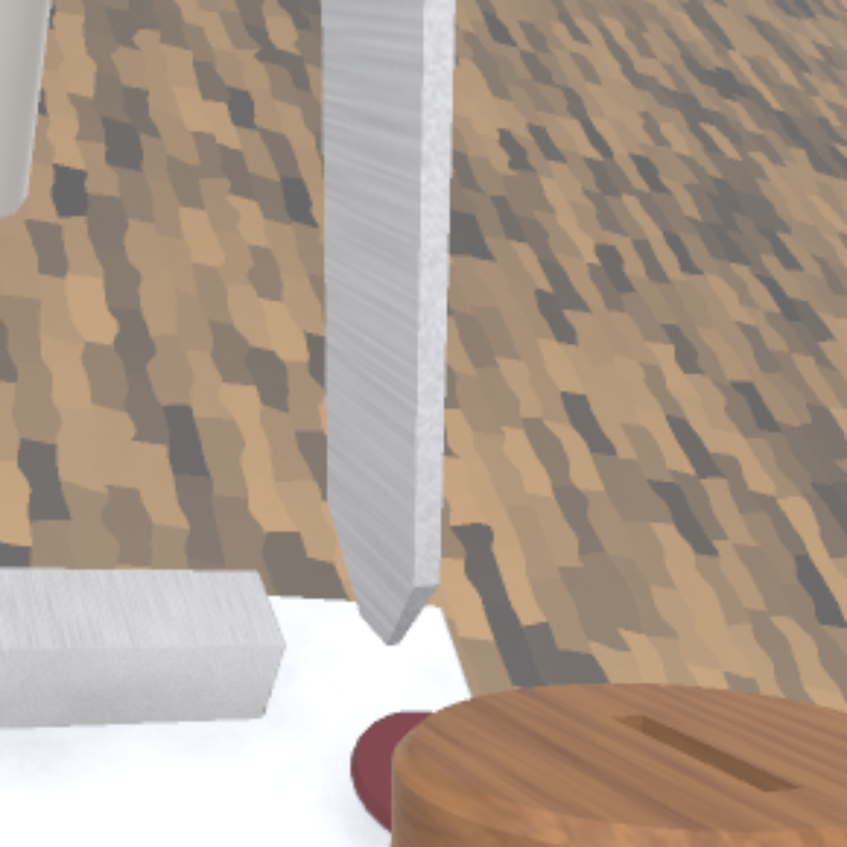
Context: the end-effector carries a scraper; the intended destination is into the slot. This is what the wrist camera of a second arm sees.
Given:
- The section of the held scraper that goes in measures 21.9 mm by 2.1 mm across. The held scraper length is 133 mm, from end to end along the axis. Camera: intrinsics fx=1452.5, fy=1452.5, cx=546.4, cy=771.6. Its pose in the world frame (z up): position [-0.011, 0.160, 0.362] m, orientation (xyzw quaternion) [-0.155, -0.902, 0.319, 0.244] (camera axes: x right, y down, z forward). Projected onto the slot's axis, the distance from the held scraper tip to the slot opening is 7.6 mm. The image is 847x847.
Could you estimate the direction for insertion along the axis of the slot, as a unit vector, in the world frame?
[0.00, 0.55, -0.83]

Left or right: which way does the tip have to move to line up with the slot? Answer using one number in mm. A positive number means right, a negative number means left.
27.3

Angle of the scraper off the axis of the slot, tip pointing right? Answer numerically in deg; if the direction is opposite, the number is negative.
-1

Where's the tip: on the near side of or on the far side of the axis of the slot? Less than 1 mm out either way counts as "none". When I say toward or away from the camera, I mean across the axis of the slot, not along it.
Far side

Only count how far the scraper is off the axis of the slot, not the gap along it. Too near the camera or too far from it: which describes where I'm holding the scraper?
Too far from it.

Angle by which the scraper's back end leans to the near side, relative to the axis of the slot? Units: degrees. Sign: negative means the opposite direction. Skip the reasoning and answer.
11

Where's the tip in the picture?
(379, 630)

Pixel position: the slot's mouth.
(698, 750)

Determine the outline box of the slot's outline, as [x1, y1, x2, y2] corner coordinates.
[610, 714, 801, 792]

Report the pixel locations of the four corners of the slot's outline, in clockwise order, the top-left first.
(610, 717), (642, 714), (801, 787), (765, 792)

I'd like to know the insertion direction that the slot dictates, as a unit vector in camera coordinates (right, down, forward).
[-0.05, 0.96, 0.29]

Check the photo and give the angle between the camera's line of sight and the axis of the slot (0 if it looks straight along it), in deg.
74°

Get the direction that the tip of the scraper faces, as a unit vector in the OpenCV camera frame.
[-0.06, 0.88, 0.47]

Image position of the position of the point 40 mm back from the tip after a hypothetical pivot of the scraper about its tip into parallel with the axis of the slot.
(385, 122)

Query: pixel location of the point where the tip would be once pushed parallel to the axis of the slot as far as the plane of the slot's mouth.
(378, 715)
